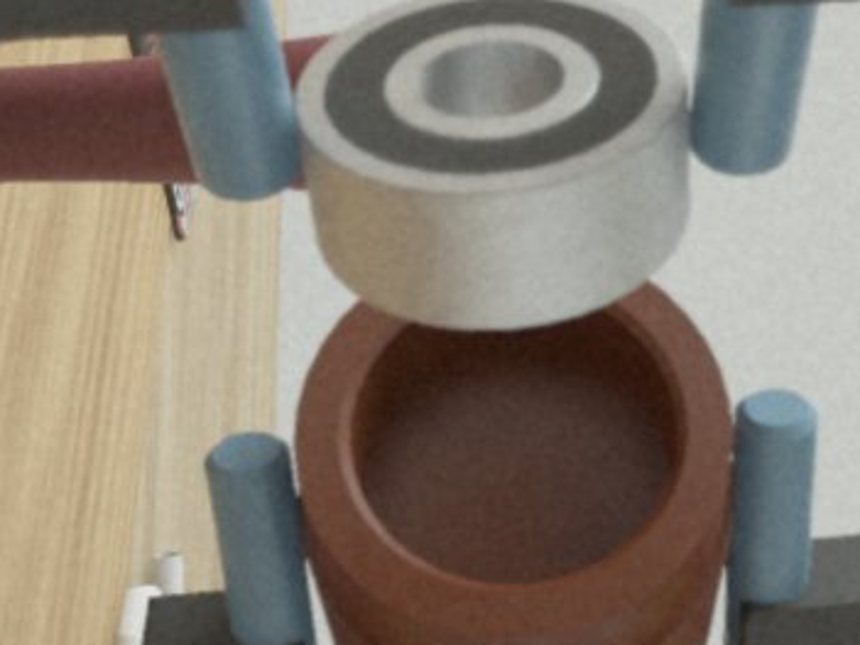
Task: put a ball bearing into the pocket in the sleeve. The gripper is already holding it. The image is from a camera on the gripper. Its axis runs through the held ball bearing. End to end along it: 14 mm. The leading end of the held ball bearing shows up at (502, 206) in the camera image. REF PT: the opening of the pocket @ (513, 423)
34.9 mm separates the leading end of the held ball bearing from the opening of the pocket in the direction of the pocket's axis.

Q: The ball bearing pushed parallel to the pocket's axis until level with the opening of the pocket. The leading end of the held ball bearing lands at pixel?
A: (510, 379)

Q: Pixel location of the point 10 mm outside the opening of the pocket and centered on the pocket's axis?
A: (511, 380)

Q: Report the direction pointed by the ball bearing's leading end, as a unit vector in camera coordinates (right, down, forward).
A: [0.05, 0.82, 0.56]

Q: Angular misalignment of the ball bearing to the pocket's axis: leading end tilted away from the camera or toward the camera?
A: Toward

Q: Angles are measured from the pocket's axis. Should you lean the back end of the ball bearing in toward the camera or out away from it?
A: toward

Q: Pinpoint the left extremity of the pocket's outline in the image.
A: (348, 431)

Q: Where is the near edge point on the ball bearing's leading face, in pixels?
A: (505, 328)

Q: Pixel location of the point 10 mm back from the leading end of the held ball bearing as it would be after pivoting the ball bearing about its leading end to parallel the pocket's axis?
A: (499, 145)

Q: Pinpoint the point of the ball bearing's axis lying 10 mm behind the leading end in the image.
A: (494, 119)

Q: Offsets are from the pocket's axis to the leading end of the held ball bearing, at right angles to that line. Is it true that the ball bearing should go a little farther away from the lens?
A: No

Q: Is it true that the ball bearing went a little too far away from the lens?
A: Yes

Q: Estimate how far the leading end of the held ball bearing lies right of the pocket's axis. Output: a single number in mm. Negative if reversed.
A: -0.1

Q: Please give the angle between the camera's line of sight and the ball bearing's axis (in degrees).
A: 54°

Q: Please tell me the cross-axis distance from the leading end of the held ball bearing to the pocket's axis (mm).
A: 5.4 mm
